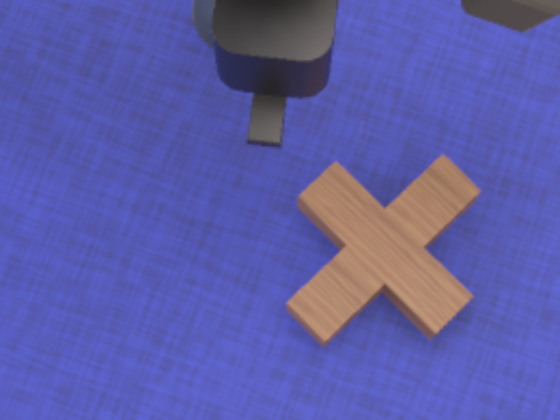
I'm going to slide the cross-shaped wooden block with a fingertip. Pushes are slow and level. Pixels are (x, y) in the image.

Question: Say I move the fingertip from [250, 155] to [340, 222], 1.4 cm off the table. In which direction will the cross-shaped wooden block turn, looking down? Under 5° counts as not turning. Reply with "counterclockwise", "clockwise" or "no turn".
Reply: no turn
